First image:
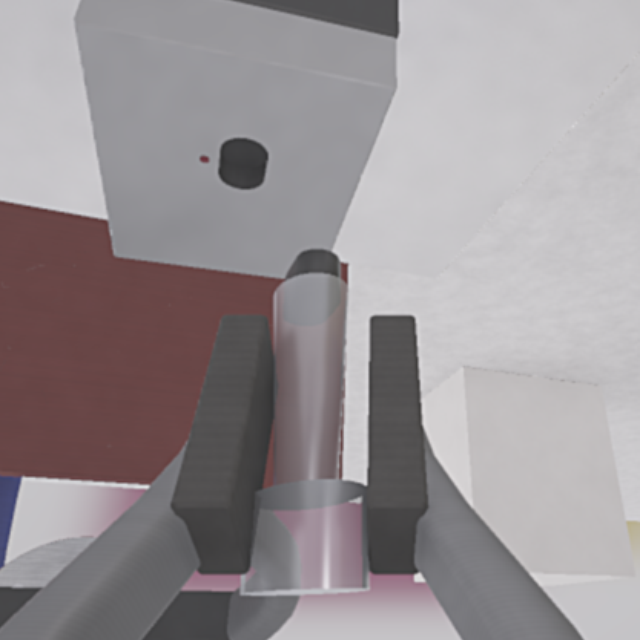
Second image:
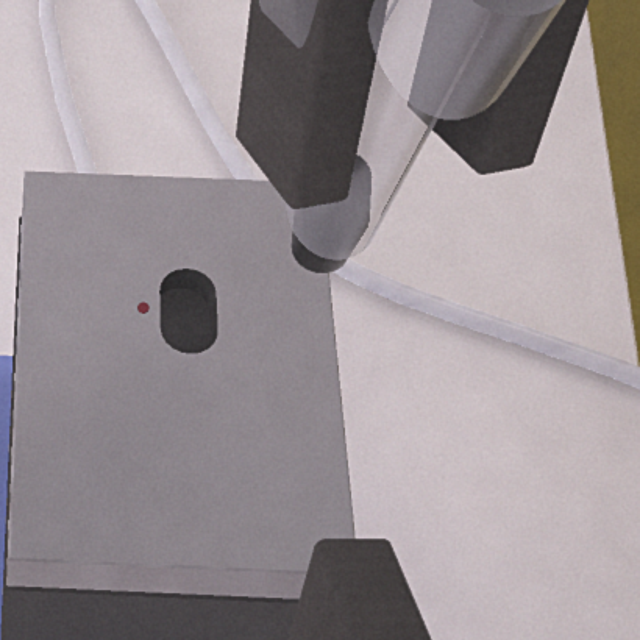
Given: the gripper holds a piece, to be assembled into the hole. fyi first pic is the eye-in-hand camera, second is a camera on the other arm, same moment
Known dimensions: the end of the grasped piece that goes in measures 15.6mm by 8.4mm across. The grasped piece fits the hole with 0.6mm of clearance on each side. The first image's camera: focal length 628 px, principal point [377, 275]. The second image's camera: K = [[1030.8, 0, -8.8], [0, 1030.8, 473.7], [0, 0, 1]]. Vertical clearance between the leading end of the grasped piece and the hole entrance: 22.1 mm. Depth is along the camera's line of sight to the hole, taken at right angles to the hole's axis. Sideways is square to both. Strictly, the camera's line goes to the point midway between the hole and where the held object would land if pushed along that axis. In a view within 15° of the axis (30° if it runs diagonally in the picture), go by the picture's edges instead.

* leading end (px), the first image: [312, 267]
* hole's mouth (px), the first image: [242, 165]
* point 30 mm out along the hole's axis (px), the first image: [224, 294]
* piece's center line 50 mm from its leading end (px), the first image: [303, 550]
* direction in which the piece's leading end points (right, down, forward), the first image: [-0.02, -0.88, 0.47]
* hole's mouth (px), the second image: [188, 310]
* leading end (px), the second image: [319, 231]
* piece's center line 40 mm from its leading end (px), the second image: [436, 19]
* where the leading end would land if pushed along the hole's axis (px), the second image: [280, 312]
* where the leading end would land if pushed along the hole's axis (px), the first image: [318, 176]

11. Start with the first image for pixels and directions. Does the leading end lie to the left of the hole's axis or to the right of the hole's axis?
right

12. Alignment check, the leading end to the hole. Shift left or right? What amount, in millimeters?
left, 15.5 mm

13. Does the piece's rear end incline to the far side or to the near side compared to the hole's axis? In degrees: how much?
far side, 1°

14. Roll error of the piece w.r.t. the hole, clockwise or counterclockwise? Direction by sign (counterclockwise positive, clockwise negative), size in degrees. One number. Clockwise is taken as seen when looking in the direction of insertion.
-8

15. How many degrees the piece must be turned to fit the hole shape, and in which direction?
8° counterclockwise

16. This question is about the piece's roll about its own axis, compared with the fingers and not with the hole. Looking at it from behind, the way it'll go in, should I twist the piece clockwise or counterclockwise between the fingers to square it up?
counterclockwise

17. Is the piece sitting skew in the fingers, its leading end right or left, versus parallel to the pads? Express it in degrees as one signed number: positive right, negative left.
-1

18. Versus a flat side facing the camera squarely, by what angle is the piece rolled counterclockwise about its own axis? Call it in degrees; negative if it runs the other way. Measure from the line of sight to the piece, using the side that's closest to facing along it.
-17

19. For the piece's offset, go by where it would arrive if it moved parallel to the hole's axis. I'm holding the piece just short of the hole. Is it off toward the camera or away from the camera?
It's off away from the camera.

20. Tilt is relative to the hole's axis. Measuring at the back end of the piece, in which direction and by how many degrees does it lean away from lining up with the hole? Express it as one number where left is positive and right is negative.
-2°

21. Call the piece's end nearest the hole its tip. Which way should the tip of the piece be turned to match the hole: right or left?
Right
